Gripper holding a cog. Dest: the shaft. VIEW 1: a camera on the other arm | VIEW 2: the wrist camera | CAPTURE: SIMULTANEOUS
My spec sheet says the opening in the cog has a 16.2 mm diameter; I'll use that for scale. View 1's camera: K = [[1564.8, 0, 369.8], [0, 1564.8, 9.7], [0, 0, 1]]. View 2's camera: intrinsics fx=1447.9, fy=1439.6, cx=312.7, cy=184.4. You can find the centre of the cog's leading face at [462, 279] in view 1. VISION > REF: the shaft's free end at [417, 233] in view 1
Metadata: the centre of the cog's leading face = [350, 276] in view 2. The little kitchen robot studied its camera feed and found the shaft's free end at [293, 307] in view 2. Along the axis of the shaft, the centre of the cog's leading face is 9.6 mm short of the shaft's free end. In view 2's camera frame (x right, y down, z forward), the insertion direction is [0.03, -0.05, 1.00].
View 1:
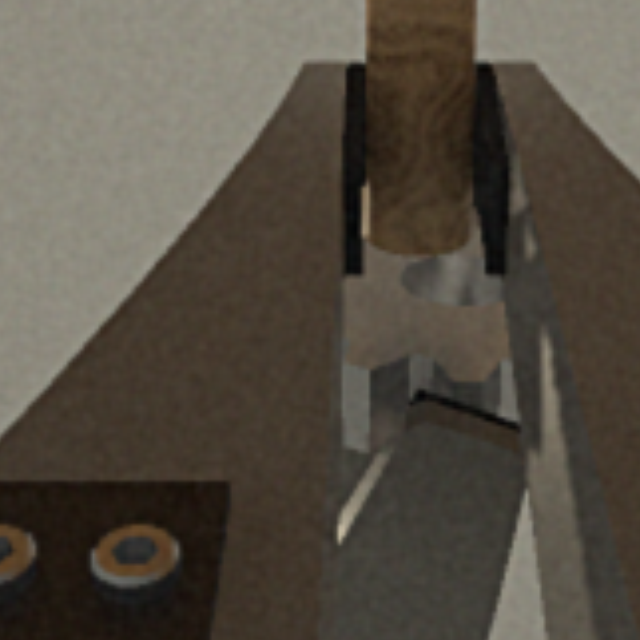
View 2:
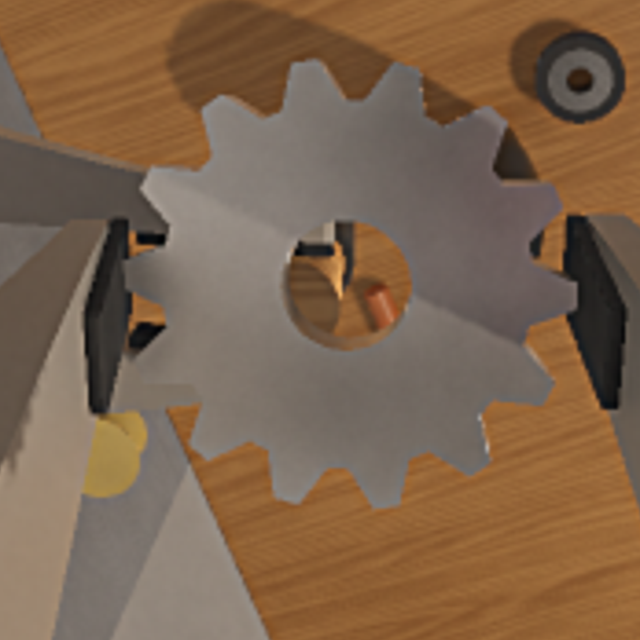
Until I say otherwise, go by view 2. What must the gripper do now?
Tilt the cog's rear end 3° right, pivoting on its leading end. Shift the cog 8 mm left and 5 mm down in the image. Then guide it straight on.
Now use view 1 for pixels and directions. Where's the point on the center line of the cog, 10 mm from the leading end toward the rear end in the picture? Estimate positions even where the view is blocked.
[460, 352]
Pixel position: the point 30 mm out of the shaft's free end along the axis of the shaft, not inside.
[413, 454]
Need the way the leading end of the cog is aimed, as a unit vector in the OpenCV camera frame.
[0.02, -0.97, -0.23]
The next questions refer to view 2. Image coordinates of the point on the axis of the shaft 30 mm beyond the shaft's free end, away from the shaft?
[282, 342]
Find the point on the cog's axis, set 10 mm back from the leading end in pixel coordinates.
[345, 285]
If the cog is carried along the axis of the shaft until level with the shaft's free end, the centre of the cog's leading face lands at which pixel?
[350, 268]
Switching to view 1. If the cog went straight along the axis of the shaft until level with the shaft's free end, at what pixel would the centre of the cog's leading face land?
[464, 209]
